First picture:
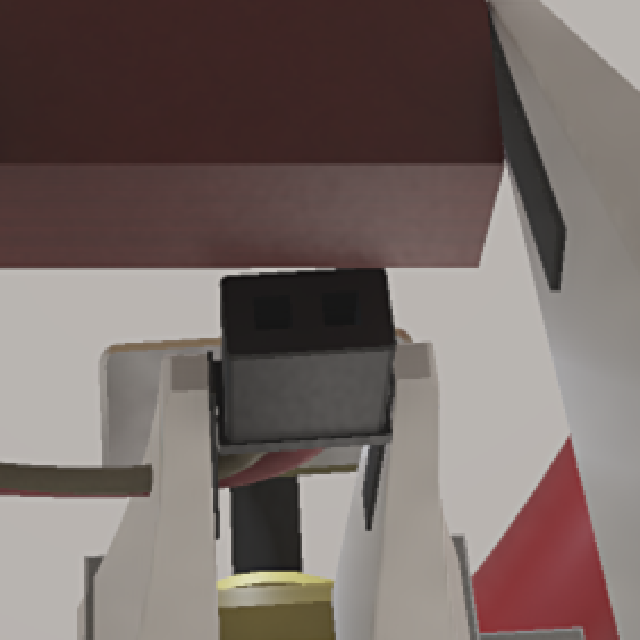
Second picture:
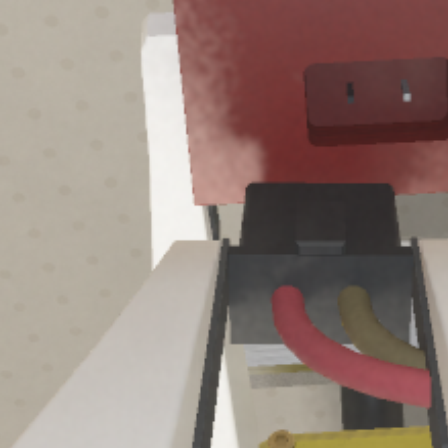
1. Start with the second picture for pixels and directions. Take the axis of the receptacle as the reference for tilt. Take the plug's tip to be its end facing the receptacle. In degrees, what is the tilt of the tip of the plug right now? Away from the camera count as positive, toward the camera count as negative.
-2°
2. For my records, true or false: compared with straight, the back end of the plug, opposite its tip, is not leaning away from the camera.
False
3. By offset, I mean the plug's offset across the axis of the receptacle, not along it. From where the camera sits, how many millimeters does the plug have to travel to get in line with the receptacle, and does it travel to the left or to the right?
7.2 mm, to the right
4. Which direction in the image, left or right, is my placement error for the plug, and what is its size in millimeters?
Left, 7.2 mm
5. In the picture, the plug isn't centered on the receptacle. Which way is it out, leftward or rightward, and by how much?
Leftward, 7.2 mm
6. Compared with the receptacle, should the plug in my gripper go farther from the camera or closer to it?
It should go closer to the camera.
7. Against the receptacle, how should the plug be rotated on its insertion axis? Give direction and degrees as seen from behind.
Anticlockwise 4°
